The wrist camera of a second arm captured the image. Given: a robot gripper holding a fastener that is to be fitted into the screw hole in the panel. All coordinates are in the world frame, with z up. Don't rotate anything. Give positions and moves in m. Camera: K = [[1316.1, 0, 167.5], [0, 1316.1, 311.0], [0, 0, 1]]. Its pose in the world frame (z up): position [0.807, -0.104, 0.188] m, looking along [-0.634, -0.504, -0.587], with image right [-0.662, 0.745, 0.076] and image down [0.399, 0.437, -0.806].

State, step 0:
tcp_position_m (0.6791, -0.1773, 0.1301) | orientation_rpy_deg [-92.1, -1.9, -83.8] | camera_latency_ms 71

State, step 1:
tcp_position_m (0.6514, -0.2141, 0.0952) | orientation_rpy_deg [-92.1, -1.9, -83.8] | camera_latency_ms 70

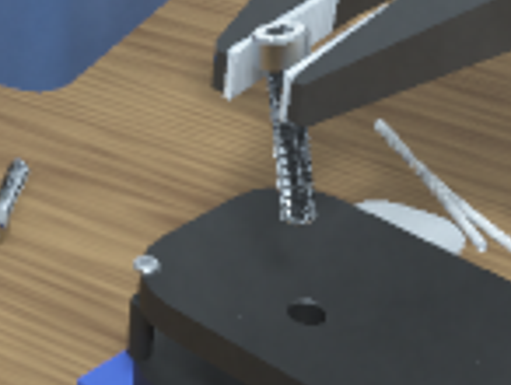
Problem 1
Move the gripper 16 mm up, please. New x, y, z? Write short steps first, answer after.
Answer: Now at (0.6514, -0.2141, 0.0952)
Move by (0.0000, 0.0000, 0.0160)
x: 0.6514 + 0.0000 = 0.6514
y: -0.2141 + 0.0000 = -0.2141
z: 0.0952 + 0.0160 = 0.1112
Answer: (0.6514, -0.2141, 0.1112)

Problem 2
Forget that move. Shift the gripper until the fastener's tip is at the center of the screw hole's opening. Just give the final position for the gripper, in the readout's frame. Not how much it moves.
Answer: (0.6482, -0.2113, 0.0751)
